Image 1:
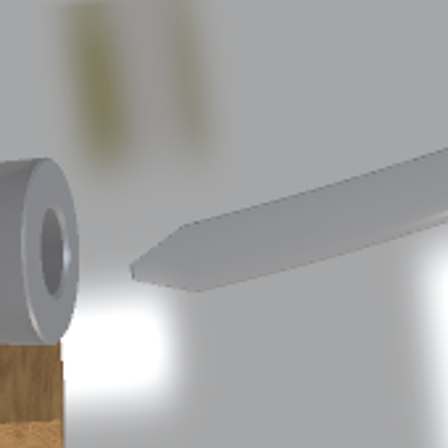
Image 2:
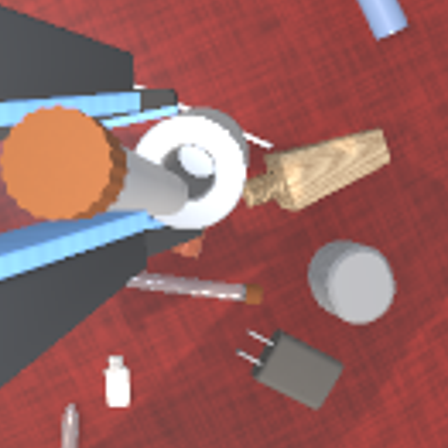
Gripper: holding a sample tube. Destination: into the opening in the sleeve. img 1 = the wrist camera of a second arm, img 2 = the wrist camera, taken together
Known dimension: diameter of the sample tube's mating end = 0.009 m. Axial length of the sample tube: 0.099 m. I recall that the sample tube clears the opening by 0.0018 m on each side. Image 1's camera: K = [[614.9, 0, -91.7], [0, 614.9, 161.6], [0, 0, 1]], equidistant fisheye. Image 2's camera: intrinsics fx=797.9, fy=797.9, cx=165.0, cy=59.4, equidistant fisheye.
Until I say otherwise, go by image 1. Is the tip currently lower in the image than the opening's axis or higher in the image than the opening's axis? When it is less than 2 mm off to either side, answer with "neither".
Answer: Lower

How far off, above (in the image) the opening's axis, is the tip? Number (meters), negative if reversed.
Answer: -0.0034

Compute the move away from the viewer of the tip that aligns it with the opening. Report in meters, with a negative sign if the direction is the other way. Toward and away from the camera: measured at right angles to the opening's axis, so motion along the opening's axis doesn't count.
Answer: 0.0028
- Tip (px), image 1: (132, 272)
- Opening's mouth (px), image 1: (56, 251)
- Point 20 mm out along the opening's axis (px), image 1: (195, 244)
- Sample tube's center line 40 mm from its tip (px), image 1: (415, 195)
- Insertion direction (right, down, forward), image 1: [-0.86, 0.09, 0.50]
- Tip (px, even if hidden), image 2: (171, 195)
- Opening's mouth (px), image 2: (187, 172)
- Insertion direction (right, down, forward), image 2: [0.12, 0.02, 0.99]
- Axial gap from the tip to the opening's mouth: 0.0116 m
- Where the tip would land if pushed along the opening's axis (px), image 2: (176, 188)
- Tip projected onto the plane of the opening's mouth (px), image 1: (50, 275)
